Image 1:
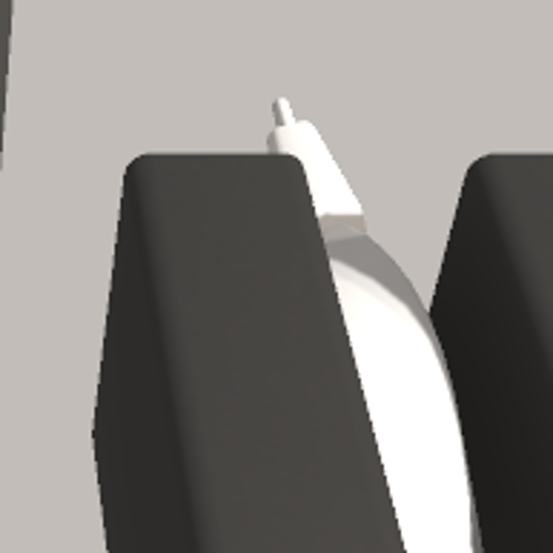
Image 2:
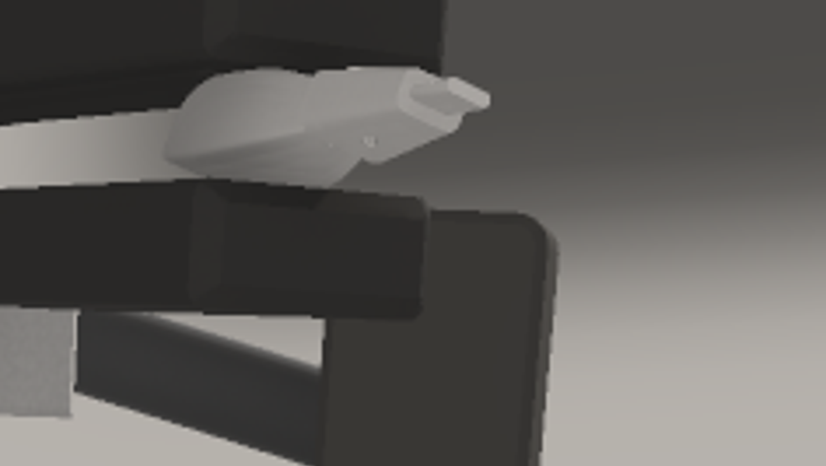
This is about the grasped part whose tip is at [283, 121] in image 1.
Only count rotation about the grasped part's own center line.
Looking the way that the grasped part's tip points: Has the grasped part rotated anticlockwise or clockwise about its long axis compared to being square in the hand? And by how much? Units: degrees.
18 deg anticlockwise

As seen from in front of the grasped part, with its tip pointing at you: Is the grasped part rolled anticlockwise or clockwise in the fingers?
Clockwise

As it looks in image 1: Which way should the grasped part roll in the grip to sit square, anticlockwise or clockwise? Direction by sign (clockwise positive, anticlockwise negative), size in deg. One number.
18

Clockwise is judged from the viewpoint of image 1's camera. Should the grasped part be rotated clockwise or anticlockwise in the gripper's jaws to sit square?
Clockwise
